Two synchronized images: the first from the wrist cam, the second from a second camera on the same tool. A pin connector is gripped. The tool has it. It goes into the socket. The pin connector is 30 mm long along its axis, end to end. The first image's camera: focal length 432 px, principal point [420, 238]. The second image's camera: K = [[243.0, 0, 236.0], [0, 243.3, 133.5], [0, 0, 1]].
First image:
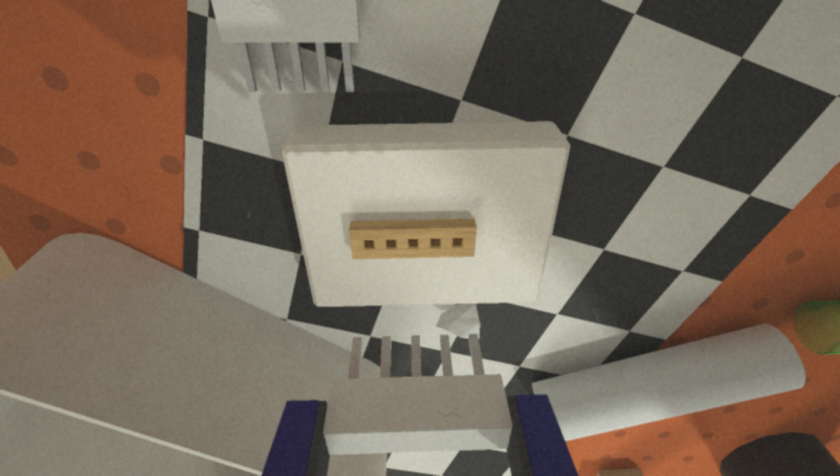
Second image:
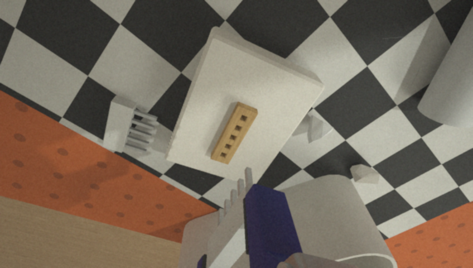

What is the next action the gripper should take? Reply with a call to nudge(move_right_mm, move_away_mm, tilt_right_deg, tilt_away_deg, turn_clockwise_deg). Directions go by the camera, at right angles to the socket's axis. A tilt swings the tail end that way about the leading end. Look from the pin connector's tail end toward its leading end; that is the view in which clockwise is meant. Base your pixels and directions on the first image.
nudge(-0.2, 0.1, 0, 0, 0)
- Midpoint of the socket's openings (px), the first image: [413, 243]
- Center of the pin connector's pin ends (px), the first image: [415, 338]
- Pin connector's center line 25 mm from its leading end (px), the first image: [417, 422]
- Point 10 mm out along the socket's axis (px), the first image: [413, 261]
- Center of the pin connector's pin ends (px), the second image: [233, 191]
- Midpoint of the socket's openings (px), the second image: [232, 137]
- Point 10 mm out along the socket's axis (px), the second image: [232, 147]
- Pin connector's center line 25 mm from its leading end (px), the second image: [234, 237]
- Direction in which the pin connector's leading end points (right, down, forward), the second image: [-0.03, -0.58, 0.82]
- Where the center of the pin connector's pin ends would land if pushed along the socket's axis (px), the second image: [232, 137]
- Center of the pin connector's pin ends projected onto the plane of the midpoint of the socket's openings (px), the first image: [413, 243]

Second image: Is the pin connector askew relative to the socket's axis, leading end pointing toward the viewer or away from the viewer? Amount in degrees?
0 deg
